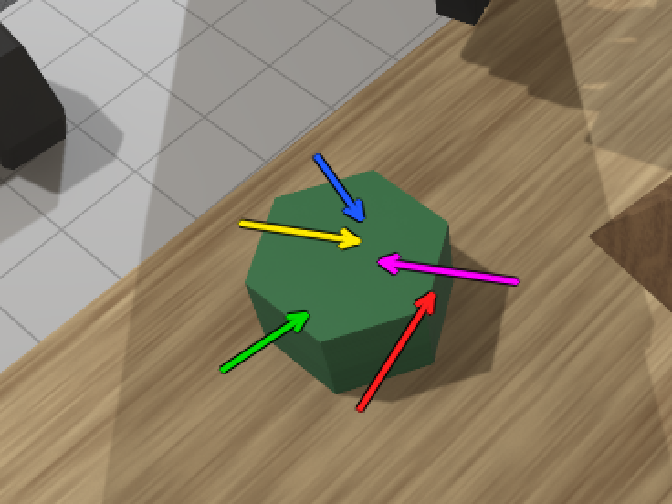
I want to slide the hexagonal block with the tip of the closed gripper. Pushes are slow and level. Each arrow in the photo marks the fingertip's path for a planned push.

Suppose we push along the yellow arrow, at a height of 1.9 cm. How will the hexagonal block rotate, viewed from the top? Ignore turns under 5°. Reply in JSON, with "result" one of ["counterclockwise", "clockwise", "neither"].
{"result": "clockwise"}
